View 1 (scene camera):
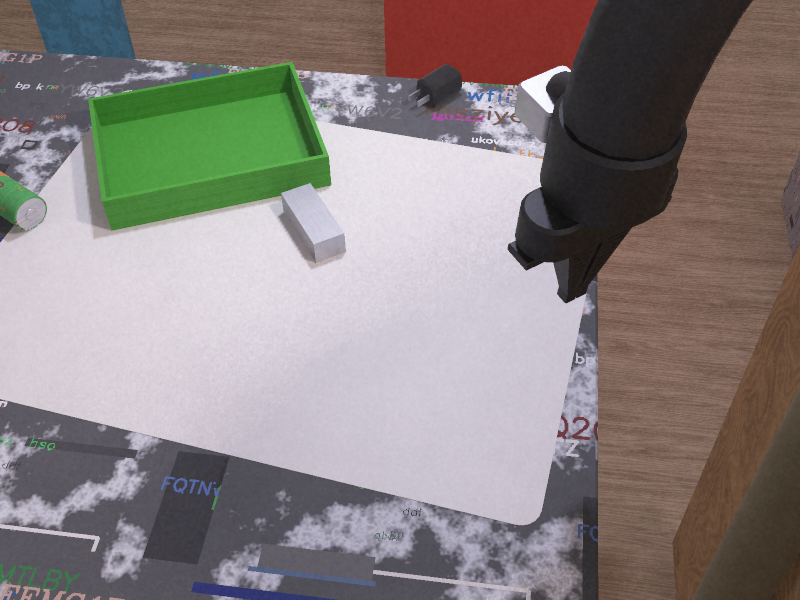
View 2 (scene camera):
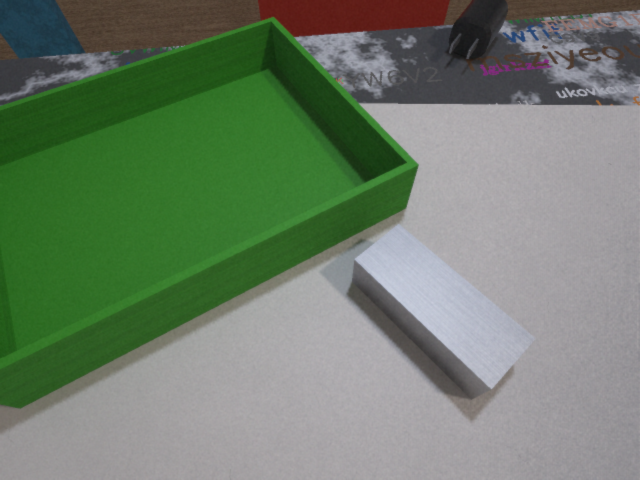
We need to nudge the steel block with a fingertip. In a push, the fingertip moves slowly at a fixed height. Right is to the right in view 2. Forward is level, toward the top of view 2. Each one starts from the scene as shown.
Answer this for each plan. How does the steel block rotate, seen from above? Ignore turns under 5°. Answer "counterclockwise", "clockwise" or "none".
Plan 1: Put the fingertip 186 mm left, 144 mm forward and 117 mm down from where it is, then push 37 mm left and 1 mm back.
clockwise
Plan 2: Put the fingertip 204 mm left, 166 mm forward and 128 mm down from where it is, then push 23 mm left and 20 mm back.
none
